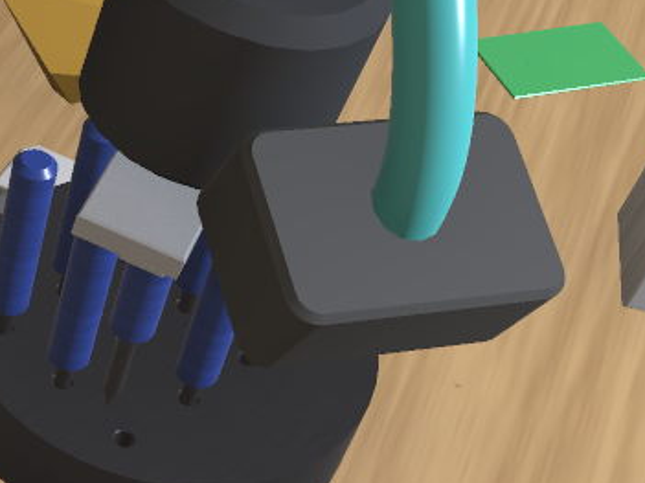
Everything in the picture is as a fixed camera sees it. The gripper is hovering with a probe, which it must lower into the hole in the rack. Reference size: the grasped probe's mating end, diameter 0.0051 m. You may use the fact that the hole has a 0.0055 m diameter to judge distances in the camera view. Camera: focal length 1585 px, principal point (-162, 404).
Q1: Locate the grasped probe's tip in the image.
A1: (106, 404)
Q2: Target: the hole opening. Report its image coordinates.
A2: (124, 438)
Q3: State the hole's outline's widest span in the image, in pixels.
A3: 20 px
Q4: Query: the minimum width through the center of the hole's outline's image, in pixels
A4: 15 px
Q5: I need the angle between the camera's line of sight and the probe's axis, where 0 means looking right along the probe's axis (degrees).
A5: 40°
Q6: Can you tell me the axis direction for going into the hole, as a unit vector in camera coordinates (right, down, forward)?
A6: [-0.05, 0.63, 0.77]
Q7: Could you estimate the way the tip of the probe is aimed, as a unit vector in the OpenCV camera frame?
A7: [-0.06, 0.61, 0.79]
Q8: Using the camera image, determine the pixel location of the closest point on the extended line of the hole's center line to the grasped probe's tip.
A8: (131, 414)
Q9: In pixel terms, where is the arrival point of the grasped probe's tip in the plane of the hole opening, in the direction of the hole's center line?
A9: (99, 428)
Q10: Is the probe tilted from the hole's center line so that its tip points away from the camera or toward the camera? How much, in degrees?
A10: away, 1°
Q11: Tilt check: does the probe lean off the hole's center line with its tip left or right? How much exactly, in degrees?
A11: left, 1°
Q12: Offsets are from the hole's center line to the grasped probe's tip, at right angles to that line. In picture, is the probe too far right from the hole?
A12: No
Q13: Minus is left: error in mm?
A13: -7.2 mm
